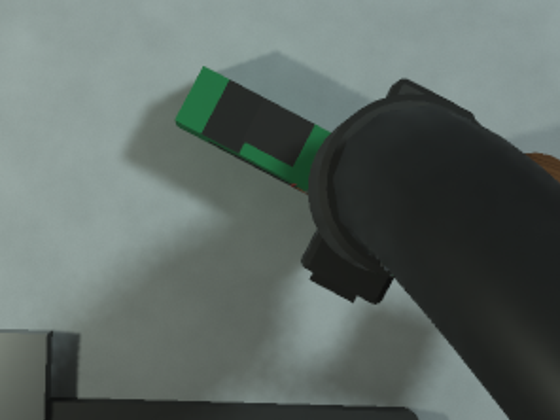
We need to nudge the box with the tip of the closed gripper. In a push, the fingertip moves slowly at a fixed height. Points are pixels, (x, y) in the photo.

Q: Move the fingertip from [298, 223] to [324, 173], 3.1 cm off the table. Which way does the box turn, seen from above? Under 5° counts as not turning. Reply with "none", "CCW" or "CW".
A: CCW

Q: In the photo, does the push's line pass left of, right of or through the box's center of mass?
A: Right of it

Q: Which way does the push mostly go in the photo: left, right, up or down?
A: up
